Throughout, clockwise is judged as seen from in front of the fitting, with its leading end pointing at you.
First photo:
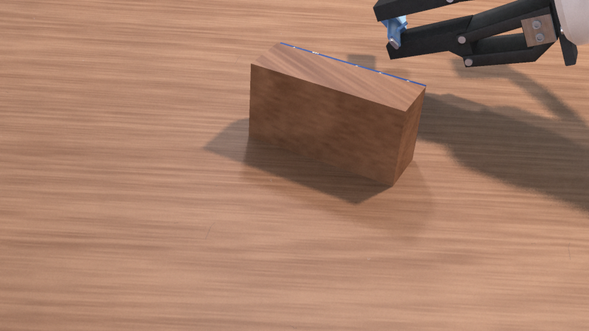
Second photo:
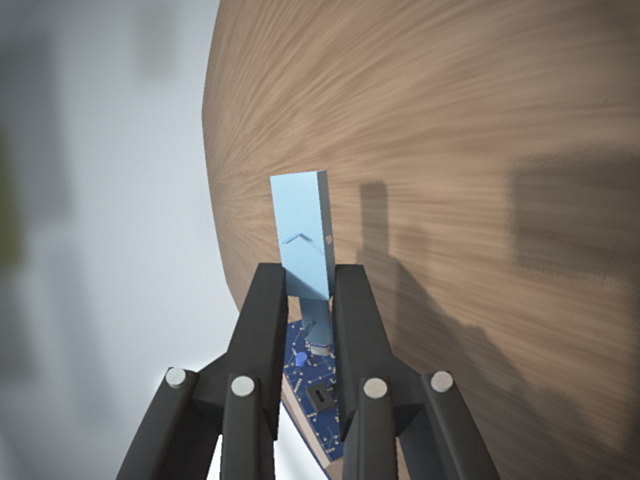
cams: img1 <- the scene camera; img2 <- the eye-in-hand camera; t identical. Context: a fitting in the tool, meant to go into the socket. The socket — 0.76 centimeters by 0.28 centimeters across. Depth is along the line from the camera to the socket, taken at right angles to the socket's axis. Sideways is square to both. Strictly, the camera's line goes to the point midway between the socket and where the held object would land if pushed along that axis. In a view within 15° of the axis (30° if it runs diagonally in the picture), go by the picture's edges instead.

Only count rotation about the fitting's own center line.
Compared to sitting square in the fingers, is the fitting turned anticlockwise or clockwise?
anticlockwise
